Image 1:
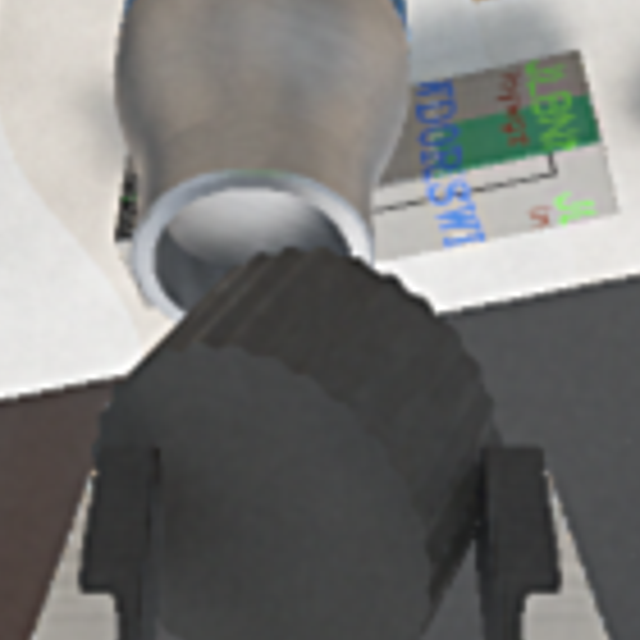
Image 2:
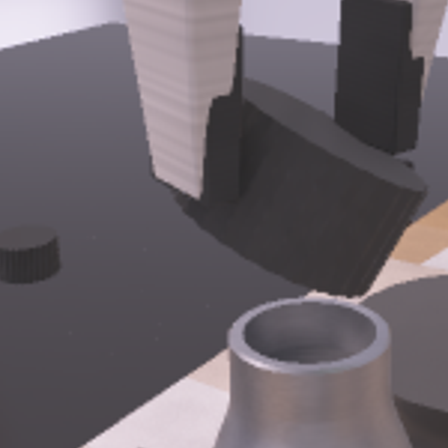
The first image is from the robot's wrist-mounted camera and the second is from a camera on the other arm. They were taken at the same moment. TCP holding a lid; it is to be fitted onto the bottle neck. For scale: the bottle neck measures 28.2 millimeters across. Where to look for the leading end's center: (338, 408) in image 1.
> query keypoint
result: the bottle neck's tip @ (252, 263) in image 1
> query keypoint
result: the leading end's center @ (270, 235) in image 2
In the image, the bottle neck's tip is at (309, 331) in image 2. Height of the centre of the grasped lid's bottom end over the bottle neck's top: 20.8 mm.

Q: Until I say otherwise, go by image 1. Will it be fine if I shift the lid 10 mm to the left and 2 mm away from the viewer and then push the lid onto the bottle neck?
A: No. Swing the lid's back end 26° to the right and 16° away from the viewer, pivoting on its leading end. Then make that move, and push it straight on.

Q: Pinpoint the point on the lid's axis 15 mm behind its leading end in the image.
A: (271, 499)

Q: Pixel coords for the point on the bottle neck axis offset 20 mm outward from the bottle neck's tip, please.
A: (245, 414)

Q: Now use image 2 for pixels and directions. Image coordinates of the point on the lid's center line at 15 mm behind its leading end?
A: (317, 152)

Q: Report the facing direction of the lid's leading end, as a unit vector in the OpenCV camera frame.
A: [-0.50, 0.83, 0.23]

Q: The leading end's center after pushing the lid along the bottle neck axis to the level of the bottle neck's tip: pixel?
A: (274, 353)

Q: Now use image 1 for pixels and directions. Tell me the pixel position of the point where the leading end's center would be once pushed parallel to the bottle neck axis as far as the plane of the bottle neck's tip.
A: (336, 251)

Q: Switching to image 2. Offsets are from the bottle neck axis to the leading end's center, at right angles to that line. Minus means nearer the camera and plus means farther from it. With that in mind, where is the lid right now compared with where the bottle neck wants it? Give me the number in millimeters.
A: -8 mm

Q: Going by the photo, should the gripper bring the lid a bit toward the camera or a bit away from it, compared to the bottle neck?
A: A bit away from the camera, 8 mm.
